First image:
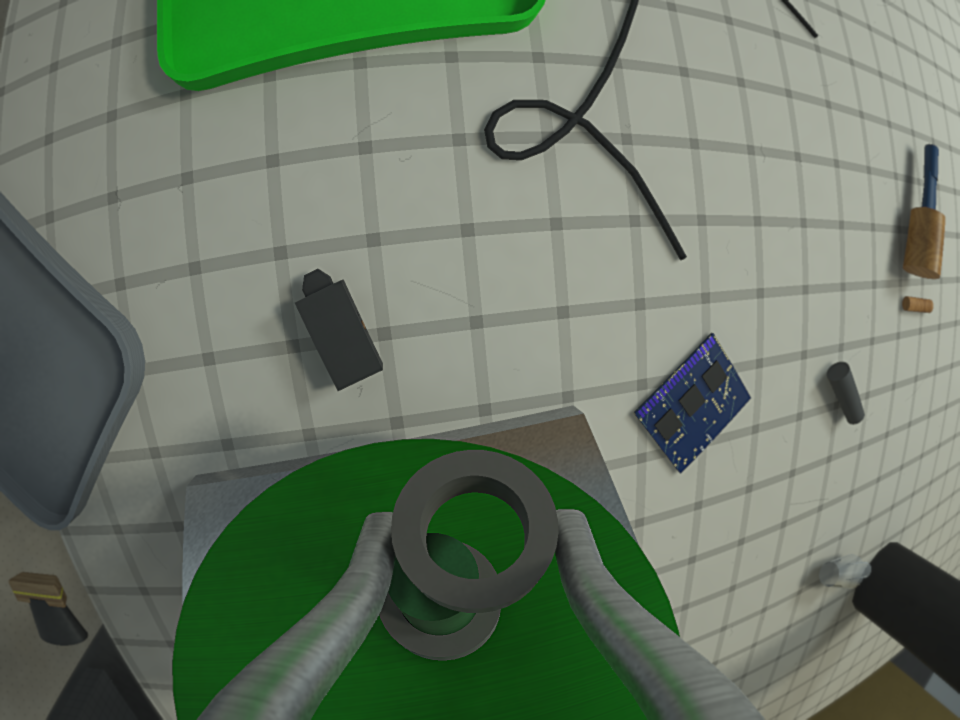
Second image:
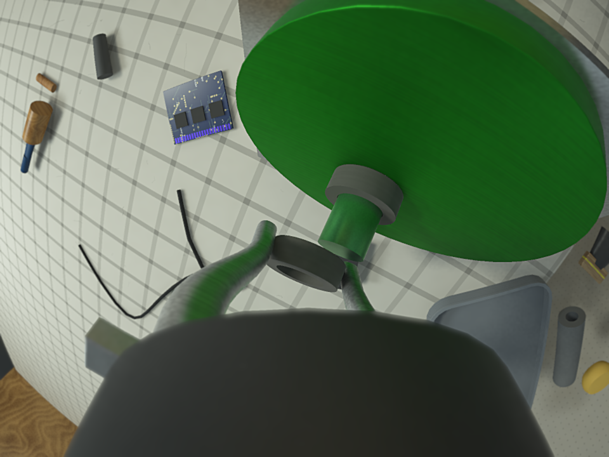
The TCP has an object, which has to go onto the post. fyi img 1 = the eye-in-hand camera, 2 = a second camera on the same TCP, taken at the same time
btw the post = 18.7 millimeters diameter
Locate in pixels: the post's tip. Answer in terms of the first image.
(431, 575)
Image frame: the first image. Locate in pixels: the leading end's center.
(475, 538)
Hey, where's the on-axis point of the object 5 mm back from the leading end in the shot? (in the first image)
(474, 532)
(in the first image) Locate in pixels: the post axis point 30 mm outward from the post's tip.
(414, 523)
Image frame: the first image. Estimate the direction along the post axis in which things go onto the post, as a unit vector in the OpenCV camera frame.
[-0.02, 0.64, 0.77]
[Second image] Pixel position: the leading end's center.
(309, 253)
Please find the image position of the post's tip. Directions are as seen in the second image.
(340, 251)
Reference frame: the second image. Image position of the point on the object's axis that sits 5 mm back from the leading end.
(304, 265)
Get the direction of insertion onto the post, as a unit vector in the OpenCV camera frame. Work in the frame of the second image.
[0.42, -0.88, 0.22]
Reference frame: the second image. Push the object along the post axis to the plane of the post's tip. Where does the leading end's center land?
(315, 241)
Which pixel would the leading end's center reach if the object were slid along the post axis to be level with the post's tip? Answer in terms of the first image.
(475, 546)
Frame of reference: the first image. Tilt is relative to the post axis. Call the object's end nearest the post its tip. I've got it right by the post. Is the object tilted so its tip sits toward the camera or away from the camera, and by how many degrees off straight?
Tip away from the camera, 6°
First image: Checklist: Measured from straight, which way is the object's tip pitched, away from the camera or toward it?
The tip is pitched 6° away from the camera.
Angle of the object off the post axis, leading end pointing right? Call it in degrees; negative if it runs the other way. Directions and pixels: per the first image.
1
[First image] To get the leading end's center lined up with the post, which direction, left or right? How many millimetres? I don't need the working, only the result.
9.6 mm left
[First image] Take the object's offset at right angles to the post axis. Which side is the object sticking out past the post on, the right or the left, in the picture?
right
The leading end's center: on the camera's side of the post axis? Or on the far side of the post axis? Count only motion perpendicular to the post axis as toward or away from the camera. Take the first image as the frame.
far side
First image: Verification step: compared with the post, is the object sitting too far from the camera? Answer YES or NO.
YES
